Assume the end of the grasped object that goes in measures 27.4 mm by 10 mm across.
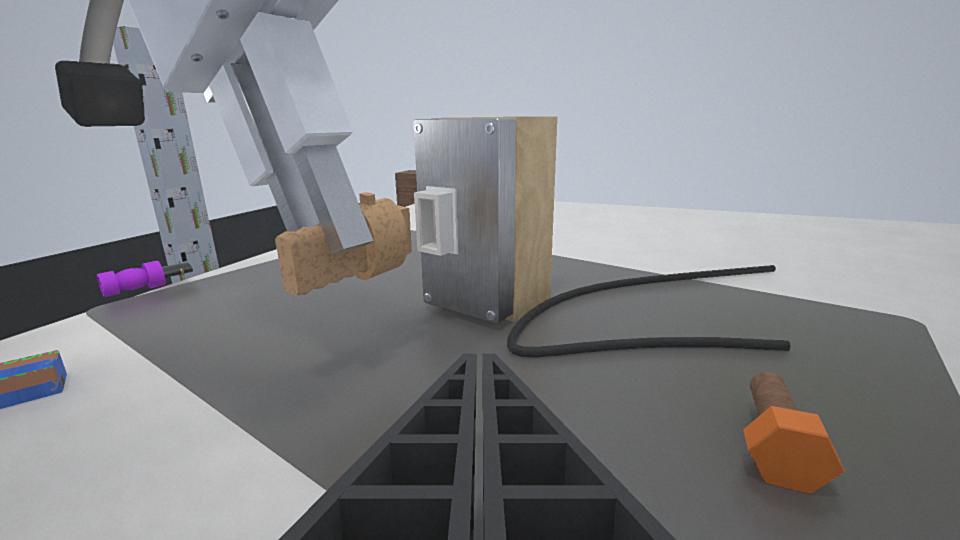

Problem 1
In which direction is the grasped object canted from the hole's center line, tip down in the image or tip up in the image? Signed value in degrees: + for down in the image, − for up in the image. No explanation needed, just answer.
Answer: -2
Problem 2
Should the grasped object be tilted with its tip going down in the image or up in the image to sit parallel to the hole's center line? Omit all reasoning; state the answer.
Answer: Down
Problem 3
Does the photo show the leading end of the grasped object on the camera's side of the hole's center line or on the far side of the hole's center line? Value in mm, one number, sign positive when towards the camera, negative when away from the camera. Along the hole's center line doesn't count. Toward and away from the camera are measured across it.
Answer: -3
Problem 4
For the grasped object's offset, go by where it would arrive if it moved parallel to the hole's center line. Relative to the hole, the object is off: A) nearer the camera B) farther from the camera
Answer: B
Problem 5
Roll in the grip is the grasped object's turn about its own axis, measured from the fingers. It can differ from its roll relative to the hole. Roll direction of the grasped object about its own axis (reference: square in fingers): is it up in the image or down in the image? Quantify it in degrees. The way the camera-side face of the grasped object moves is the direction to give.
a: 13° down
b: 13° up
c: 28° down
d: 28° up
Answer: c
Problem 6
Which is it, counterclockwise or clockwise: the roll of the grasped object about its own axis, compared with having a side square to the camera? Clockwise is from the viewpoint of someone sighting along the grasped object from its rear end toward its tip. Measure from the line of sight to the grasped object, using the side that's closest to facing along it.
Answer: Clockwise
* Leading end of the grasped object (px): [404, 228]
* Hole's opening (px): [427, 224]
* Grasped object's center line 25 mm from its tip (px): [371, 239]
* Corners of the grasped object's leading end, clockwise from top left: [397, 205], [409, 208], [411, 251], [400, 248]
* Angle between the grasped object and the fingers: 92°
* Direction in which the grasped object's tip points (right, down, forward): [0.59, -0.30, 0.75]
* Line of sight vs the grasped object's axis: 48°
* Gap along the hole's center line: 16 mm
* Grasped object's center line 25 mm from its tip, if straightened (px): [371, 237]
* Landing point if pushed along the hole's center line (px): [423, 223]
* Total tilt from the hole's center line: 2°
